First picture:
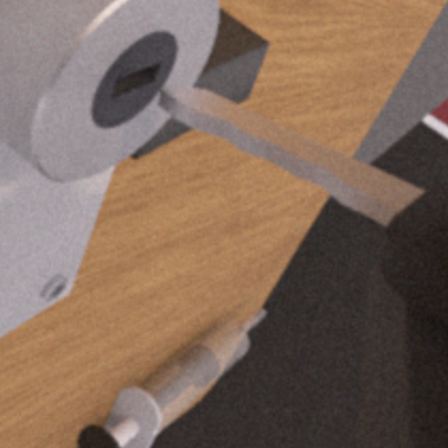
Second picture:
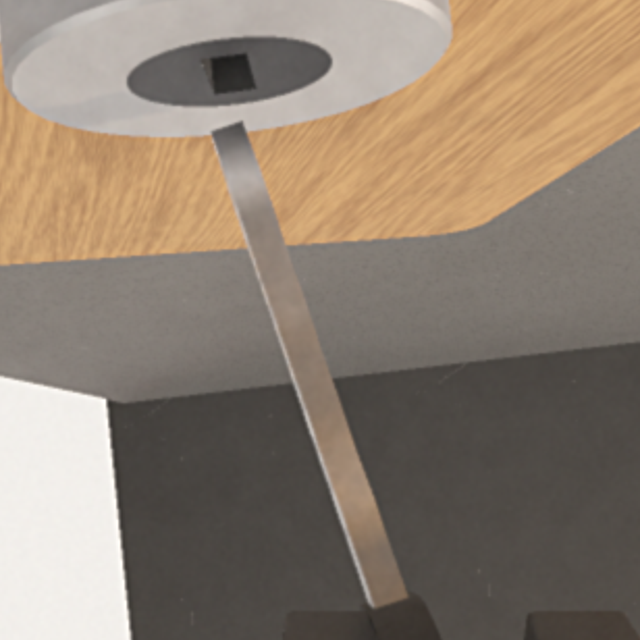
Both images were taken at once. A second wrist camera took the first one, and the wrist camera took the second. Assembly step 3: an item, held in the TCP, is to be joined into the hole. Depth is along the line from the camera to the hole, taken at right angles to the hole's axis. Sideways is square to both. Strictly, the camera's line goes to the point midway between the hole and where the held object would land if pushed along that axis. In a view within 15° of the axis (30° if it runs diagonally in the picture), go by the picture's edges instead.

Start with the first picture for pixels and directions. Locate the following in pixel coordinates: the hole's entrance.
(136, 79)
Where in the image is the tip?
(165, 94)
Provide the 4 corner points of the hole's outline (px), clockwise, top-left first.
(116, 78), (161, 61), (154, 81), (109, 99)
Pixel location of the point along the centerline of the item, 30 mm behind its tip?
(415, 214)
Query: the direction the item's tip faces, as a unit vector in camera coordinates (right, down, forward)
[-0.86, -0.35, 0.37]
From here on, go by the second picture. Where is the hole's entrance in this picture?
(229, 73)
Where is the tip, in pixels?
(227, 130)
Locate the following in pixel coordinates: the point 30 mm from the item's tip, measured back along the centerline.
(390, 606)
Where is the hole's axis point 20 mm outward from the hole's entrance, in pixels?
(265, 412)
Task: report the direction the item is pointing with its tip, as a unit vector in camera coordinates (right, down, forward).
[-0.32, -0.95, 0.06]
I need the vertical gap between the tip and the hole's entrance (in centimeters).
0.3 cm
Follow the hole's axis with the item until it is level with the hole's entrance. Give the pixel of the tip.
(222, 84)
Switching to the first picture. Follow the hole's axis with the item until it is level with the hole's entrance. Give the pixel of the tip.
(145, 80)
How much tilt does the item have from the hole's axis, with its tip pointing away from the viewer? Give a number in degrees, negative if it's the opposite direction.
9
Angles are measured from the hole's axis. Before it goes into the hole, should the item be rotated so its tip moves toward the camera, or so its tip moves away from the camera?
It should be rotated so its tip moves toward the camera.
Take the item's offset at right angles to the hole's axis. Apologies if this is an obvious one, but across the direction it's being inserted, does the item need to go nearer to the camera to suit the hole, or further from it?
nearer
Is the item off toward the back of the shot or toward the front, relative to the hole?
Toward the back
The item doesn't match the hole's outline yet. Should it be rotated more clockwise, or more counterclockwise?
It should be rotated more counterclockwise.
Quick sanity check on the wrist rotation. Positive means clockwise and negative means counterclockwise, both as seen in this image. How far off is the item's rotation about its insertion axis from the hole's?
3°
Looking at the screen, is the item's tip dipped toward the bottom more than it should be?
Yes
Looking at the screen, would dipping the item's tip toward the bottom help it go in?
No
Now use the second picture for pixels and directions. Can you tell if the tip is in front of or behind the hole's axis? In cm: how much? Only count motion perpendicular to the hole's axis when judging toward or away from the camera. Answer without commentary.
behind, 0.2 cm
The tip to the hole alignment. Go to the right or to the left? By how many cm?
0.0 cm
